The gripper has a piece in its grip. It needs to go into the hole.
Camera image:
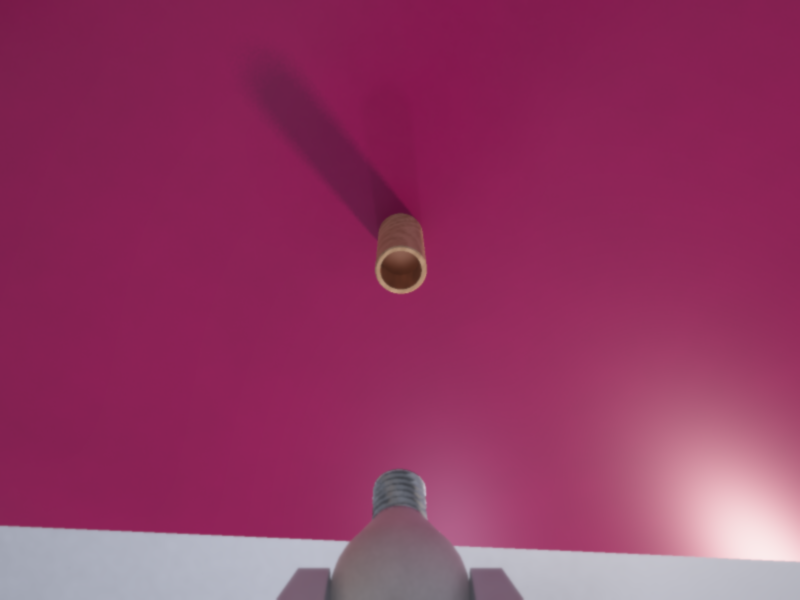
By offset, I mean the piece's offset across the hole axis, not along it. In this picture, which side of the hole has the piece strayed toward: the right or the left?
It has strayed toward the left.
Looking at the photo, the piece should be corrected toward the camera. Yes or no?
Yes
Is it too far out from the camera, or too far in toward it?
Too far out from the camera, 27 mm.
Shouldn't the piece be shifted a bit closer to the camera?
Yes
